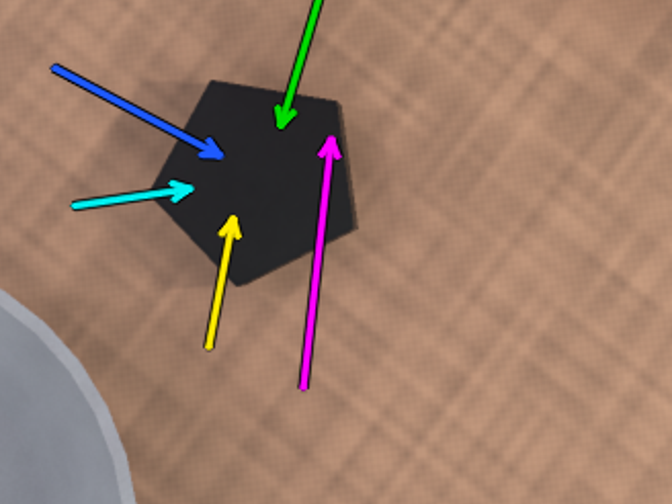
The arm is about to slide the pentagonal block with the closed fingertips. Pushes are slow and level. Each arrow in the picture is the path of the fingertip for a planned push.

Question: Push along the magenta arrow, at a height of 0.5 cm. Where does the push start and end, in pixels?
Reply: From (303, 387) to (331, 139)

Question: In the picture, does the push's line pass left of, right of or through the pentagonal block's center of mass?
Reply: Right of it

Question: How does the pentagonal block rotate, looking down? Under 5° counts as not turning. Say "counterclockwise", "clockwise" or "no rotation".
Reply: counterclockwise
